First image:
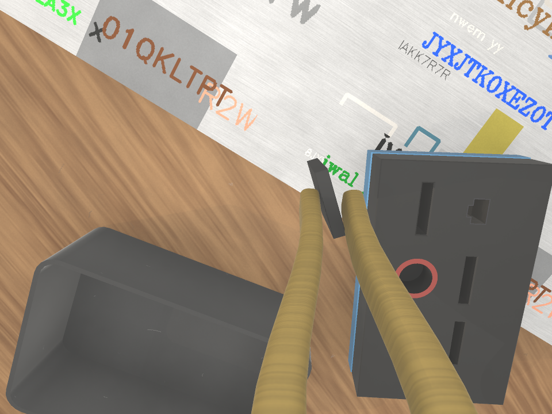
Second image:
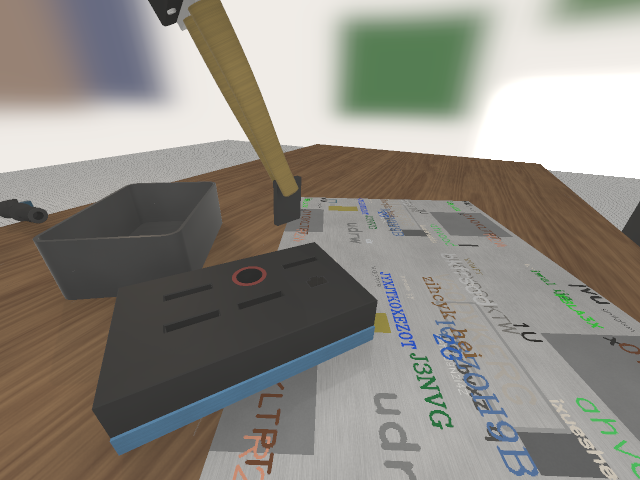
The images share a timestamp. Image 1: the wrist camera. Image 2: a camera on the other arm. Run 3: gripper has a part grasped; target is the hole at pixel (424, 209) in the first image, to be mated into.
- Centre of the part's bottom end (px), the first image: (319, 186)
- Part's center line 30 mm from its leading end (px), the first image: (328, 200)
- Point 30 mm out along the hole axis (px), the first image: (449, 229)
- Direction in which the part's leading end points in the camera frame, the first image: [0.01, -0.22, 0.97]
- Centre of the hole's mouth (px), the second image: (300, 262)
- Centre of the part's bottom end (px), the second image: (287, 221)
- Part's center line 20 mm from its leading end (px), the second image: (287, 199)
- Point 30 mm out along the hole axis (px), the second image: (299, 223)
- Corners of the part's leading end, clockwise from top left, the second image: (273, 224), (296, 216), (300, 218), (277, 226)
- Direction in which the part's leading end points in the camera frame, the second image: [-0.07, 0.88, 0.48]
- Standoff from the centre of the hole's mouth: 9.2 mm
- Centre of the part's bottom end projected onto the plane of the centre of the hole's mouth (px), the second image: (287, 230)
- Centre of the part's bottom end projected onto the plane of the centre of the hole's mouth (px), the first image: (318, 182)

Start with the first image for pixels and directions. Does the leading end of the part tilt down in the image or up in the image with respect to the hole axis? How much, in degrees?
Down, 2.1 degrees

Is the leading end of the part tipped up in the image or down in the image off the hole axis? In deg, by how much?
Down, 2.1 degrees

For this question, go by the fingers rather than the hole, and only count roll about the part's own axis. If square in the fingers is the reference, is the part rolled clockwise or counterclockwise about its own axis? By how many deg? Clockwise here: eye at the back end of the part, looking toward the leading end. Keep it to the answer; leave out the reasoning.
Counterclockwise, 19.0 degrees

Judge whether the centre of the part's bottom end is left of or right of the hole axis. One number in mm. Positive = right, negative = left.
-51.1

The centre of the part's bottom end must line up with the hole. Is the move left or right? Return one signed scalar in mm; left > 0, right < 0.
-51.1

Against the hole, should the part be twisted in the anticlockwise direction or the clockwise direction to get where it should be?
clockwise

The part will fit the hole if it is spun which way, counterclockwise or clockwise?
clockwise

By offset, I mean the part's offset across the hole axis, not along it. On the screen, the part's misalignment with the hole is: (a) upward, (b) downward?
(a) upward

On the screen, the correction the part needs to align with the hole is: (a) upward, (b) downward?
(b) downward

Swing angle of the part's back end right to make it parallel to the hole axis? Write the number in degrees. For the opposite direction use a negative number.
-2.3

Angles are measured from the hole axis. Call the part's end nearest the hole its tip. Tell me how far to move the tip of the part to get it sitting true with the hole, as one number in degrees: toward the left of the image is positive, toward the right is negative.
-2.3°

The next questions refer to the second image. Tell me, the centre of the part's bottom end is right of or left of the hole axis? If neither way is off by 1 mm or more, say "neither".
Left

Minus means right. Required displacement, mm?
-8.8 mm

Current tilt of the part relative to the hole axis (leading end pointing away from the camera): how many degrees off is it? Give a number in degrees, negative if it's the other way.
+1.2
